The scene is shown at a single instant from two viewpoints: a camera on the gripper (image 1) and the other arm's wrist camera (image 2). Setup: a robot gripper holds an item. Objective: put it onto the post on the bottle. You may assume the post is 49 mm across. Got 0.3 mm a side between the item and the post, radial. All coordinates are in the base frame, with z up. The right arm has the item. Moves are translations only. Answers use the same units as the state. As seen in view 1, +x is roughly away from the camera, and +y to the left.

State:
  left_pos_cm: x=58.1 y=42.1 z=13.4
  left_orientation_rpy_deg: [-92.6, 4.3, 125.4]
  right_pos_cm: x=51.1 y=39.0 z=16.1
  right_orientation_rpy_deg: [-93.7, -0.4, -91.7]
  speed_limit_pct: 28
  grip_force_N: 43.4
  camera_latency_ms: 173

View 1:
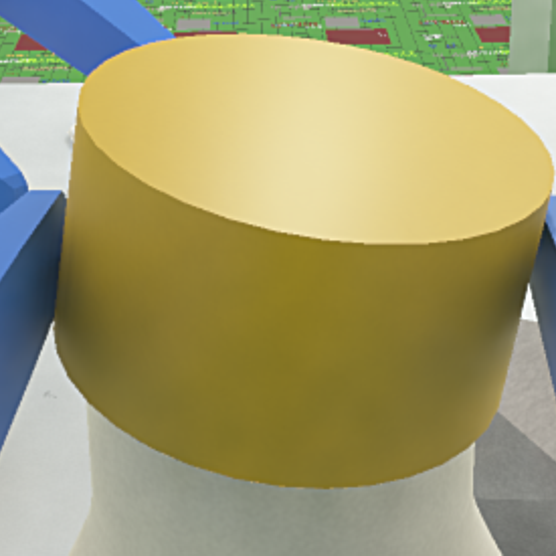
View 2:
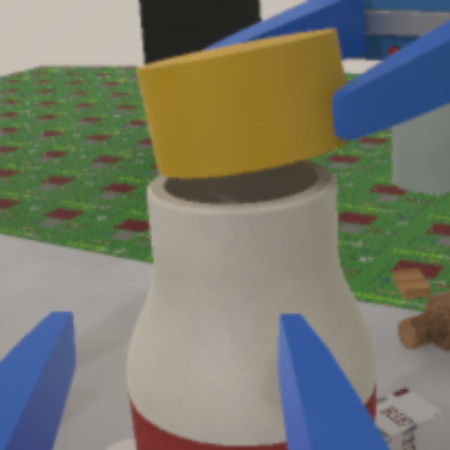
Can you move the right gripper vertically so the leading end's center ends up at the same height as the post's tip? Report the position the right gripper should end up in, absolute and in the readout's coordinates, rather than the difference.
x=51.1 y=39.0 z=15.6
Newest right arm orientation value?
[-93.7, -0.4, -91.7]
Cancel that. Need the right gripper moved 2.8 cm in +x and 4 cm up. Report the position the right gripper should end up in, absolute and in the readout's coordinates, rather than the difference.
x=53.9 y=39.0 z=20.1
